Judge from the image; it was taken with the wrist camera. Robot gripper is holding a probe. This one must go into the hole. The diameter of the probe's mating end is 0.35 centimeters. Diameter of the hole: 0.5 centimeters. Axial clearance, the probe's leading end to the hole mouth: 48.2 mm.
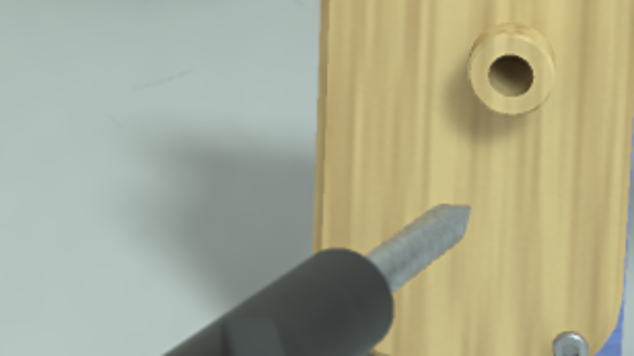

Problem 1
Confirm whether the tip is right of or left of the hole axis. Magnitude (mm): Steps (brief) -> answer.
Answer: Tip at (468, 207), hole at (510, 75)
Gap along the axis ≈ 48.2 mm
Pushed straight in, it lands at (491, 64)
Its miss has a component of 20.3 px left
Scale that way ≈ 9.24 px/mm
Offset = 20.3 / 9.24 = 2.2 mm
Answer: left, 2.2 mm
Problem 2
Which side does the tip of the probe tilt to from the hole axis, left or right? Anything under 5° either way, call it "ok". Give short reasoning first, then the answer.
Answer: Tip at (468, 207)
30 mm back along its center line: (318, 319)
If it were straight, that would be at (444, 352)
The difference has a component of 130.8 px left
At about 14.53 px/mm, that's 130.8 / 14.53 = 9.0 mm
Its back end leans asin(9.0 / 30) = 17° that way, so its tip points right
Answer: right
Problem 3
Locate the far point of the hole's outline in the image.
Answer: (507, 96)
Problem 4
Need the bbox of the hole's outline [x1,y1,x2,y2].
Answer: [488, 54, 533, 97]
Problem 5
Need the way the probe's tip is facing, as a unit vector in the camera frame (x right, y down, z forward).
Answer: [0.57, -0.10, 0.82]
